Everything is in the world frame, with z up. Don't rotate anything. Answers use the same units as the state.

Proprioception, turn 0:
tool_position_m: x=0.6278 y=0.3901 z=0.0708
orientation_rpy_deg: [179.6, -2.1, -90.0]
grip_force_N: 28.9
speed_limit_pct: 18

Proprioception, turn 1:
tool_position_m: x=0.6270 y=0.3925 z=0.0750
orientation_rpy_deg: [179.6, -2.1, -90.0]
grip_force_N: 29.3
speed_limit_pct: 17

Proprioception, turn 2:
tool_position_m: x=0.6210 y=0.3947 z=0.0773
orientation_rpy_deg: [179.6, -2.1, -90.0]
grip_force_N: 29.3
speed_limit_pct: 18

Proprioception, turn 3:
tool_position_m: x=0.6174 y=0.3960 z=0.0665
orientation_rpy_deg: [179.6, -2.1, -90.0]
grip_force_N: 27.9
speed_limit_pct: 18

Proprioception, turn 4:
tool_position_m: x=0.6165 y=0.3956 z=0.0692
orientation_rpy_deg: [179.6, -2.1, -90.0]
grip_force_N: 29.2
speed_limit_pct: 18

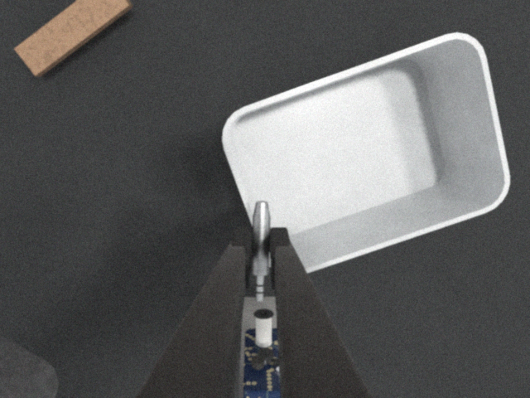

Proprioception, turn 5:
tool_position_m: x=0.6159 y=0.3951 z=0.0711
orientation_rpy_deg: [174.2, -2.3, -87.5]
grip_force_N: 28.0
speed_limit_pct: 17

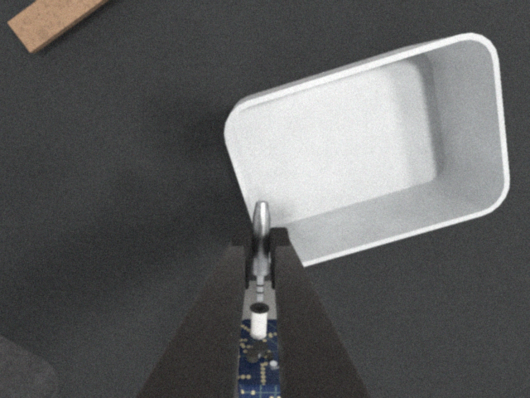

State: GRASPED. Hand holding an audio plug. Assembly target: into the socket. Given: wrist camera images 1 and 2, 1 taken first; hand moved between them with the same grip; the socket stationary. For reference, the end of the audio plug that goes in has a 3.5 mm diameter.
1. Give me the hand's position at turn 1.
x=0.6270 y=0.3925 z=0.0750

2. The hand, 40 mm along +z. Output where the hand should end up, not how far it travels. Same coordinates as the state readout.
x=0.6159 y=0.3951 z=0.1111
